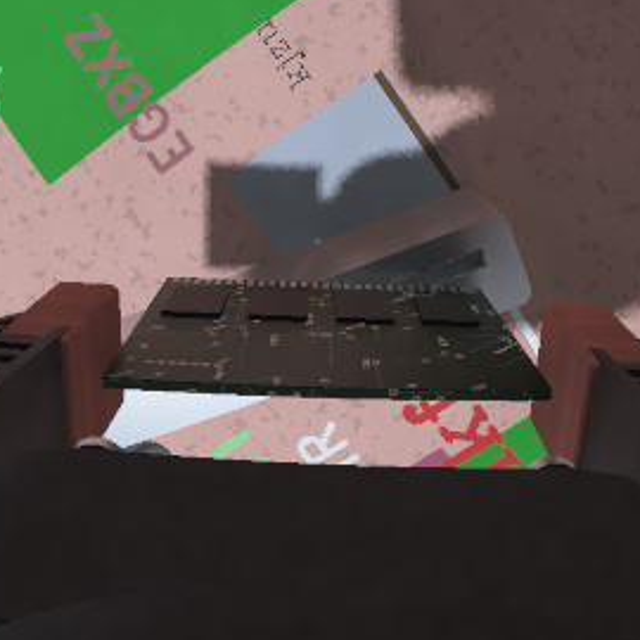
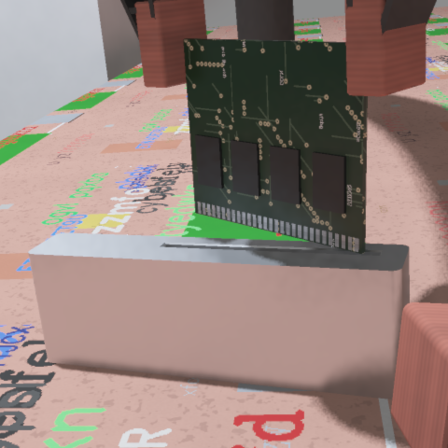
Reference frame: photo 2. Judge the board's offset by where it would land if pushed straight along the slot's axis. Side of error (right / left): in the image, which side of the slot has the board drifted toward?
Right

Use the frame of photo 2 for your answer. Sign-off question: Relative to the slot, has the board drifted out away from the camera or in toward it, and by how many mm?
Out away from the camera, 6.2 mm

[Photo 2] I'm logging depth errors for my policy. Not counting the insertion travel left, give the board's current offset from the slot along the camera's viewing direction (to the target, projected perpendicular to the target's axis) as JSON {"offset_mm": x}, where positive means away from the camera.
{"offset_mm": 6.2}

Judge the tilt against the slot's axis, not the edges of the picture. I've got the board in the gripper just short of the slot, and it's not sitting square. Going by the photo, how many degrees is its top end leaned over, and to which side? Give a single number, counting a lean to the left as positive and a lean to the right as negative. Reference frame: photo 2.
-1.8°

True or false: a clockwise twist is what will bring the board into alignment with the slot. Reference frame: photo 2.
False

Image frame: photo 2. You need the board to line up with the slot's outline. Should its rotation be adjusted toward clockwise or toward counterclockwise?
It should be adjusted toward counterclockwise.

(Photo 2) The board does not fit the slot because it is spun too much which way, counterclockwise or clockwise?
clockwise
